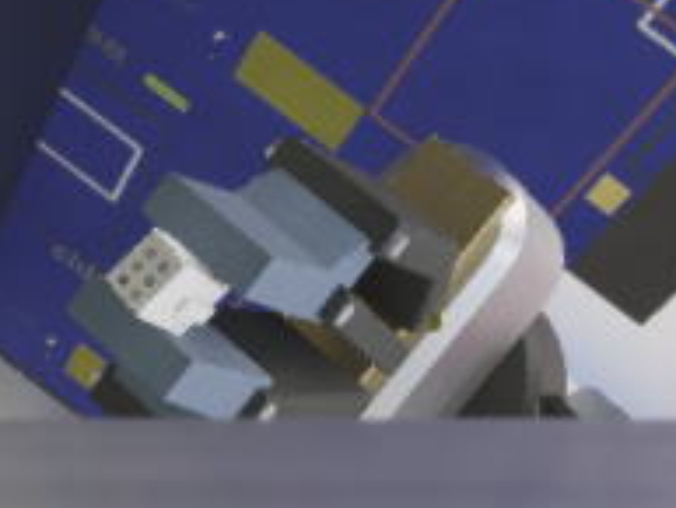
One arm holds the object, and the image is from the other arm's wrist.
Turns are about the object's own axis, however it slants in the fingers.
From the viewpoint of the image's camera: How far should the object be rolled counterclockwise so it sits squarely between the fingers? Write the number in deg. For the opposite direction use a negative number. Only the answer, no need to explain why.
7

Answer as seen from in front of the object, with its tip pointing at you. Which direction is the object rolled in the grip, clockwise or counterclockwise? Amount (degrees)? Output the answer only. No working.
clockwise, 7°
